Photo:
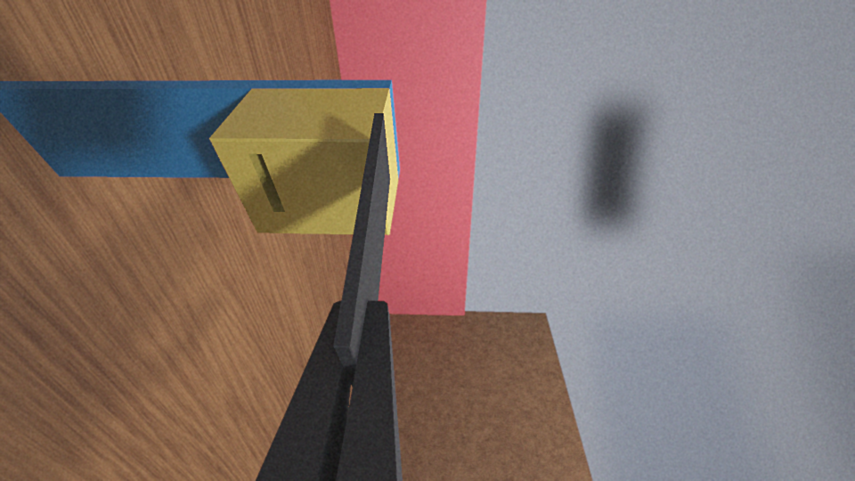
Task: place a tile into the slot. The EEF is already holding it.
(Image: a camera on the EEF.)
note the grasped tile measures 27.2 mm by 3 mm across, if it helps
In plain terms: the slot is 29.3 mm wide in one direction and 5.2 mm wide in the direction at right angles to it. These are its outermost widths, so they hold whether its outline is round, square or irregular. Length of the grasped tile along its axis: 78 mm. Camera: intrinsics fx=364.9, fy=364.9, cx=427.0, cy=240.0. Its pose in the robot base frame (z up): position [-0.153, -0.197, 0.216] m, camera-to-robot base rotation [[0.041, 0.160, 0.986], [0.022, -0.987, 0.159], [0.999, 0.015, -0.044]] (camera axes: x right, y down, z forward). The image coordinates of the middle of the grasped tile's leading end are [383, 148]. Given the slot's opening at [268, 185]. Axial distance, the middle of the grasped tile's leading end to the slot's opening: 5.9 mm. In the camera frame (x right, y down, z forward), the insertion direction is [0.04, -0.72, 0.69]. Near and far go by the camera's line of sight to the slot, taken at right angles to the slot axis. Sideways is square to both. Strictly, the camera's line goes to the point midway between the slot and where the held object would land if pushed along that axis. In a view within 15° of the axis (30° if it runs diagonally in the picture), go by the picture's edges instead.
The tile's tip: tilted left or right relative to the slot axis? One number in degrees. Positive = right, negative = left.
-4

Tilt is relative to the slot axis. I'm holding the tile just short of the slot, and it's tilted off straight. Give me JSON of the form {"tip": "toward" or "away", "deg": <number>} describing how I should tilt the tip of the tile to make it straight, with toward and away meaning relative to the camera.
{"tip": "away", "deg": 2}

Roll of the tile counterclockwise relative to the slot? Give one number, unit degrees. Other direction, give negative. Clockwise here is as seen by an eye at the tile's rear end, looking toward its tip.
-1

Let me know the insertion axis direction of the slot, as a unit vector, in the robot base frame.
[0.57, 0.82, 0.00]

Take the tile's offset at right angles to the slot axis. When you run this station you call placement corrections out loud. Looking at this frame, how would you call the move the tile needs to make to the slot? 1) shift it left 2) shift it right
1

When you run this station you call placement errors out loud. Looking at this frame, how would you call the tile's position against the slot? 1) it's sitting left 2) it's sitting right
2

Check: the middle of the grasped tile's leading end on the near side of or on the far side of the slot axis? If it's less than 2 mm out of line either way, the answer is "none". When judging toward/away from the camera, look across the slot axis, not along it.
near side

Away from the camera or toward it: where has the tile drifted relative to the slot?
Toward it

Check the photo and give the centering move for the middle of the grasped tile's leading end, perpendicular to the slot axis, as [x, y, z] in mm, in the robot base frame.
[17.3, -11.9, -50.0]
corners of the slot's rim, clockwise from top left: [248, 153], [261, 153], [285, 212], [273, 212]
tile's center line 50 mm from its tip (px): [367, 264]
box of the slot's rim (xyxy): [248, 153, 285, 212]
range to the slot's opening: 16.3 cm
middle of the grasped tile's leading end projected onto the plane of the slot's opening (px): [385, 139]
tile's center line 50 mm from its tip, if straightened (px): [358, 257]
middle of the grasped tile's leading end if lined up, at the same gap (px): [262, 194]
